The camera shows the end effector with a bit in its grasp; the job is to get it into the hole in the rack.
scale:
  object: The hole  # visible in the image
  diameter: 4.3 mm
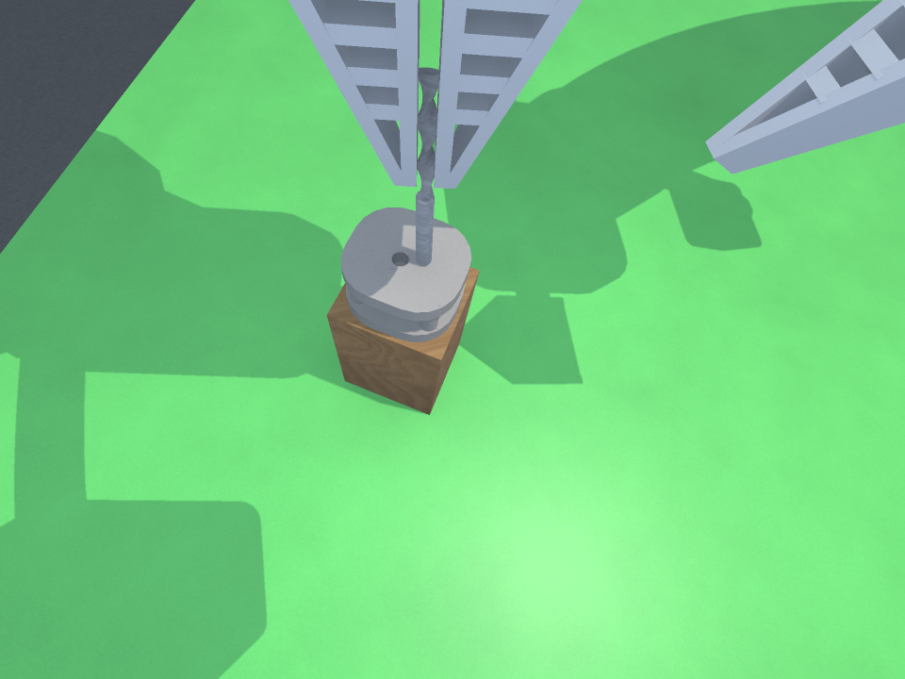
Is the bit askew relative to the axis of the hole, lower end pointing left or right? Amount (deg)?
Right, 2.0°
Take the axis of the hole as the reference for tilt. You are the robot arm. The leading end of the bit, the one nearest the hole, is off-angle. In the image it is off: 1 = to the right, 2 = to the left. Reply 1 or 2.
1
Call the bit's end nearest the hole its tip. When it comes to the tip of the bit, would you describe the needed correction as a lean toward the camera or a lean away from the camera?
Away
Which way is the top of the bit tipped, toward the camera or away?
away
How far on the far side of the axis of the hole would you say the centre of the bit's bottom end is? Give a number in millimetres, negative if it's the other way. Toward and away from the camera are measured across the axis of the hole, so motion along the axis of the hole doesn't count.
-0.2
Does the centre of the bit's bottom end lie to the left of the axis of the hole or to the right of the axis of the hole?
Right
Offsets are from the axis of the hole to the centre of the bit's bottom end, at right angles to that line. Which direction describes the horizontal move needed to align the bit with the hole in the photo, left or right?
Left
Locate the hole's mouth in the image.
(400, 258)
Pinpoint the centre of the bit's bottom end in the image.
(423, 260)
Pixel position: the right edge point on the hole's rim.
(408, 259)
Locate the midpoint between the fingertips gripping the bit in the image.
(425, 172)
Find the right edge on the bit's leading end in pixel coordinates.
(429, 260)
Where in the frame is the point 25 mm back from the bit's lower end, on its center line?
(425, 189)
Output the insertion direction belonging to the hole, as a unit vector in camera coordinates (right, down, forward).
[-0.10, 0.42, 0.90]
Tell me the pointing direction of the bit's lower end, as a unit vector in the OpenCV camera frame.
[-0.07, 0.45, 0.89]
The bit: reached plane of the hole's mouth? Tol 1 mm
Yes
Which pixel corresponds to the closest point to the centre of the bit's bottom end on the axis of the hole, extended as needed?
(400, 258)
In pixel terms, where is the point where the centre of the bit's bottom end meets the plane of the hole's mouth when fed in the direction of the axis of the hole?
(423, 260)
